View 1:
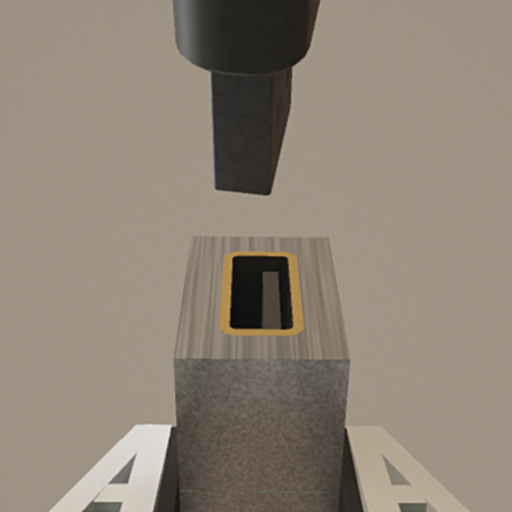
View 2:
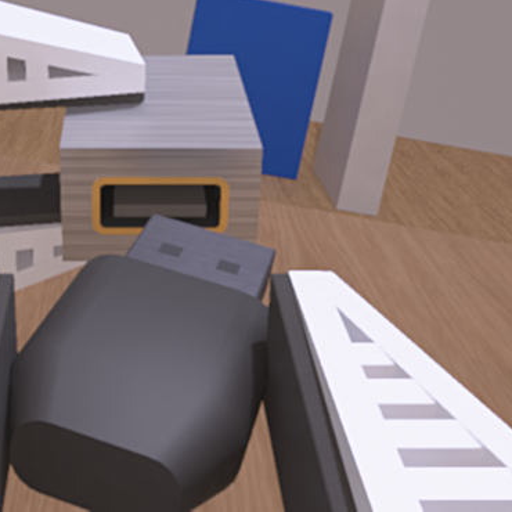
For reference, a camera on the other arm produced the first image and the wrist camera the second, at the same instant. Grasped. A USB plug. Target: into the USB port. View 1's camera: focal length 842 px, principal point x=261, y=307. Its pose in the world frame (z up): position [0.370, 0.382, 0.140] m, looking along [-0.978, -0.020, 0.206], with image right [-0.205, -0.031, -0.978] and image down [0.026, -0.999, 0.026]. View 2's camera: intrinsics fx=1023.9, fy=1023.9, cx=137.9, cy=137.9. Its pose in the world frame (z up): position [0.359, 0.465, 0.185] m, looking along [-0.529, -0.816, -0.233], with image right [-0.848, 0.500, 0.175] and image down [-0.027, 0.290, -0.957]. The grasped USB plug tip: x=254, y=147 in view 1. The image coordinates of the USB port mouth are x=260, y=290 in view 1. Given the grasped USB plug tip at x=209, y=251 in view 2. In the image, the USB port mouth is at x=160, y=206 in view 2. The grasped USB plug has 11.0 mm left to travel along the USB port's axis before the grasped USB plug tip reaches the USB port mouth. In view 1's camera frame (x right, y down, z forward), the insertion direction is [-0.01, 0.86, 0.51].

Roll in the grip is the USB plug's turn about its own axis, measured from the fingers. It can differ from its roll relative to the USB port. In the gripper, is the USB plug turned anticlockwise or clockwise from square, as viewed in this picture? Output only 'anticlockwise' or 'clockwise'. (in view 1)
clockwise
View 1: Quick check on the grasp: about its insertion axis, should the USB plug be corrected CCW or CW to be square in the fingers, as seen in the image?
CCW
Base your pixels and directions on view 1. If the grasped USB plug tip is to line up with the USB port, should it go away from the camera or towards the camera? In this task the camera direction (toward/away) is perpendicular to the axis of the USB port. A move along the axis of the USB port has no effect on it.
Towards
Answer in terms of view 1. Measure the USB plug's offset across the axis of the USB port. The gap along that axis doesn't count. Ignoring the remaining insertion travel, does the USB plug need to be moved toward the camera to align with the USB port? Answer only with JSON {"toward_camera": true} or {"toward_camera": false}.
{"toward_camera": true}
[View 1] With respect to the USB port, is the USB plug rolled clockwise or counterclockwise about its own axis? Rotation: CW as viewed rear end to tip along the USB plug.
Clockwise
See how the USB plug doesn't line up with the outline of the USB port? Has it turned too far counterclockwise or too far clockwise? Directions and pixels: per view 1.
clockwise
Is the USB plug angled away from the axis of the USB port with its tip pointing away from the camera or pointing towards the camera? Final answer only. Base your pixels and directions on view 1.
Away
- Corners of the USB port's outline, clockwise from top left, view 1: x=232, y=255, x=288, y=256, x=293, y=330, x=229, y=329
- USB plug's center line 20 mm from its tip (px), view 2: x=148, y=369
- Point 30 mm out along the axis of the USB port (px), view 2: x=171, y=377
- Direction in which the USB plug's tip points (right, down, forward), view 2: [0.30, -0.35, 0.89]
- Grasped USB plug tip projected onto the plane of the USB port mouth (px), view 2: x=202, y=200
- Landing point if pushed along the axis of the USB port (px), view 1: x=253, y=266
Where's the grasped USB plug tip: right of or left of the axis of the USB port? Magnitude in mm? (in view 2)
Right, 4.4 mm
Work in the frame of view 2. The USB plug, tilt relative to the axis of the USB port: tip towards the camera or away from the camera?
Away
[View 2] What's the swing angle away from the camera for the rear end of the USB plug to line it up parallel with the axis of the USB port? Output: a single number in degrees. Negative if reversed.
2
